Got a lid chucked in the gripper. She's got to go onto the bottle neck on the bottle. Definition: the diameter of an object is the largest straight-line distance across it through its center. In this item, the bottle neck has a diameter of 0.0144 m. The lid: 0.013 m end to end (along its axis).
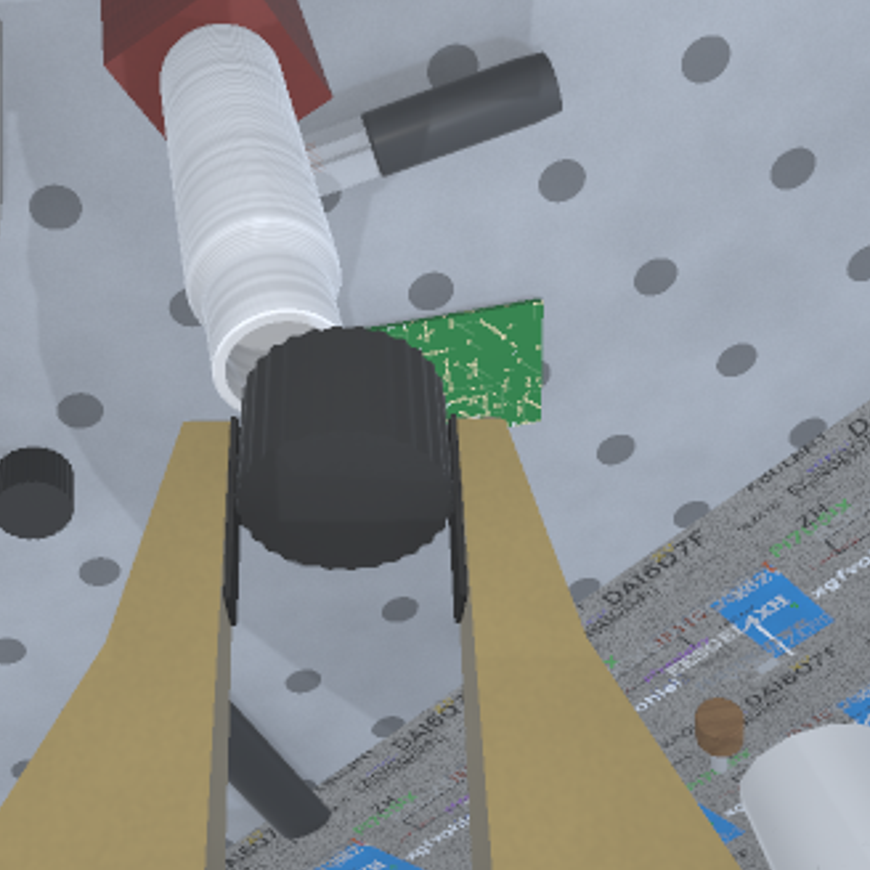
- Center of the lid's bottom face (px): [343, 400]
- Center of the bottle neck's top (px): [282, 368]
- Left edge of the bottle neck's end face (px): [214, 384]
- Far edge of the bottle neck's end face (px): [295, 419]
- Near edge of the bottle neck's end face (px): [268, 313]
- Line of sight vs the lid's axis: 45.9°
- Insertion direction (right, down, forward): [-0.17, -0.62, 0.77]
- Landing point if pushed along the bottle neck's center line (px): [330, 351]

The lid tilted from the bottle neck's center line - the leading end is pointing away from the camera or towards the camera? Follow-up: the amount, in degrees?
4.8° towards

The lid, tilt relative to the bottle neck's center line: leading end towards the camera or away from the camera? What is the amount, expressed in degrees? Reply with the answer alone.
4.8° towards

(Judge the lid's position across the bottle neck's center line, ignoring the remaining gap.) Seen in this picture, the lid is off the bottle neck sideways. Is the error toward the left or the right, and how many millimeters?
Toward the right, 5 mm

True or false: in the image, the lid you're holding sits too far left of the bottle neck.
False

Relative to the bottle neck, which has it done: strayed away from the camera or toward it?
toward
